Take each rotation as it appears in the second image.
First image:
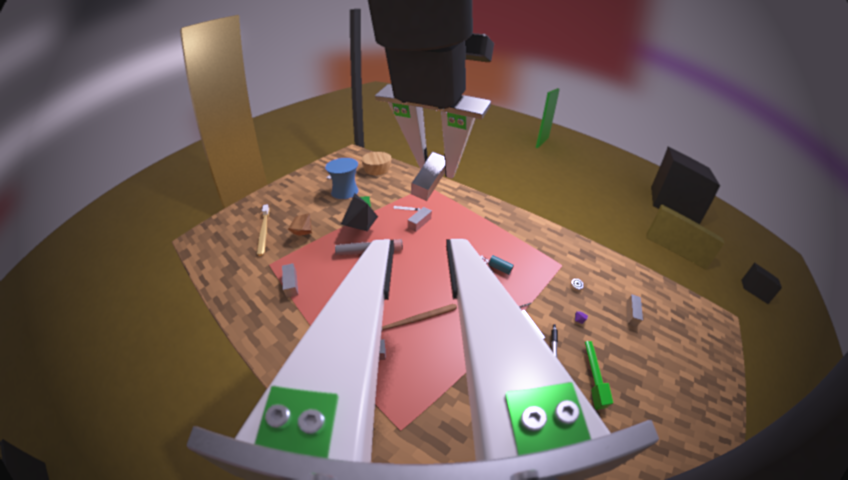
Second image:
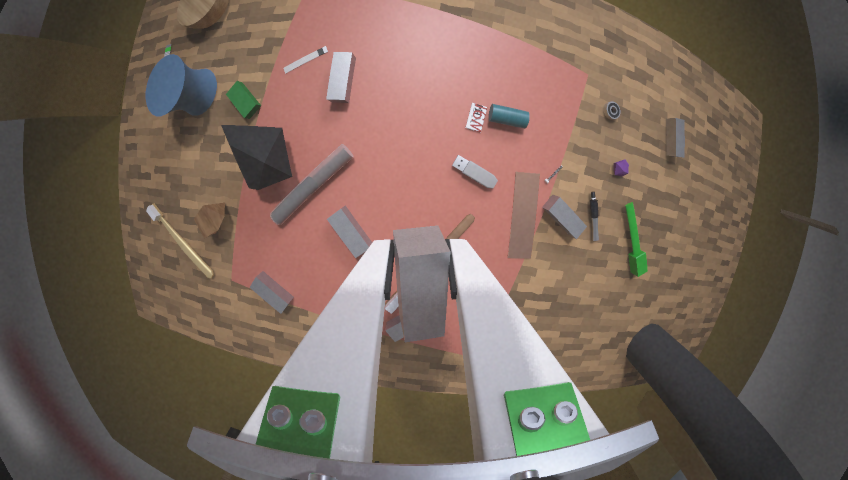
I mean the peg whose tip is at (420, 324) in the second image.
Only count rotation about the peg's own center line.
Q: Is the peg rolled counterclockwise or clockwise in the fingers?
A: counterclockwise
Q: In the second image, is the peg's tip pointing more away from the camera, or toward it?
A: away
